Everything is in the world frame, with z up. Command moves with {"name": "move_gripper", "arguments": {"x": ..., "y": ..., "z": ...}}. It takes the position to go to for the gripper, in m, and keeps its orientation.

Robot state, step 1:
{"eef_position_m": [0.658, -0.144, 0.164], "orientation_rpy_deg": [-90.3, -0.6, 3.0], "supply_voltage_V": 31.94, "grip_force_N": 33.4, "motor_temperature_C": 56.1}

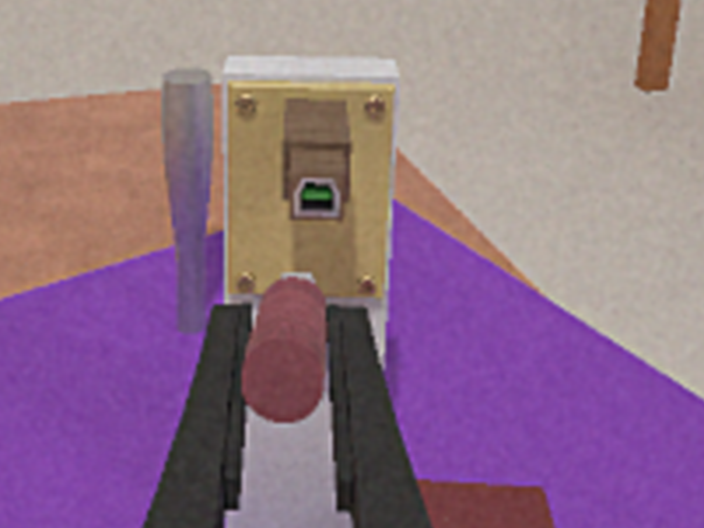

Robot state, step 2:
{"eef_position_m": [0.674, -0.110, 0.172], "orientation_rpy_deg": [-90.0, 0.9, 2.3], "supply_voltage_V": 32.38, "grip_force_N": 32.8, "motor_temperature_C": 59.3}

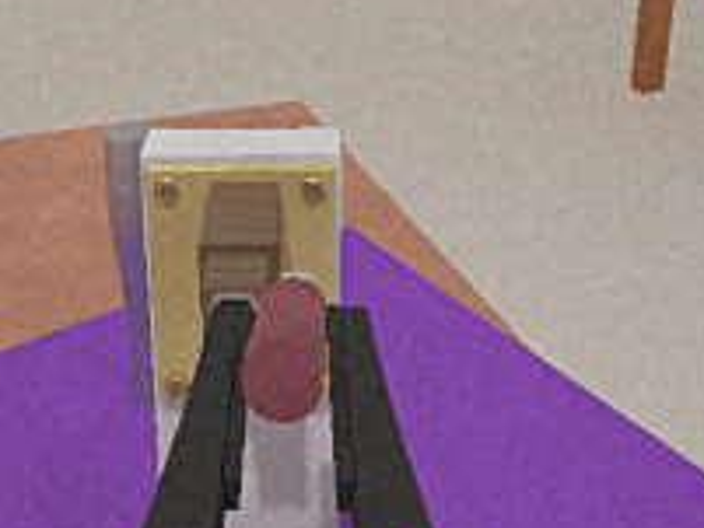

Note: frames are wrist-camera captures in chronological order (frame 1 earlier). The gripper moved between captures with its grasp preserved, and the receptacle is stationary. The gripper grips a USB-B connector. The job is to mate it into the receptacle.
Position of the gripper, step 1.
[0.658, -0.144, 0.164]
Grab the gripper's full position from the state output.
[0.674, -0.110, 0.172]
